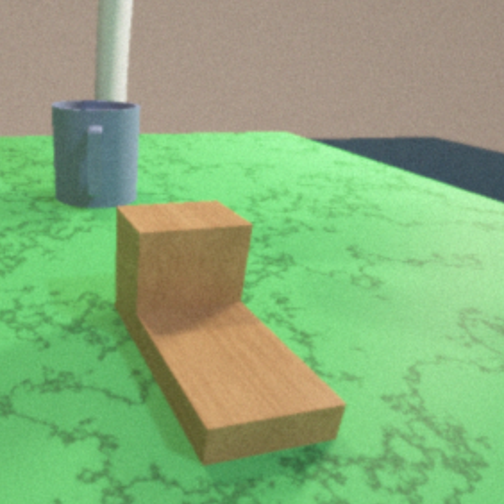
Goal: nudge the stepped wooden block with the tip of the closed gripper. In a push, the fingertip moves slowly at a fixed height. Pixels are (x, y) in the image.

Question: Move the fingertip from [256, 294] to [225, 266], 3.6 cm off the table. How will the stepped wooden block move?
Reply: It slides, and turns counterclockwise by about 25° (seen from above).
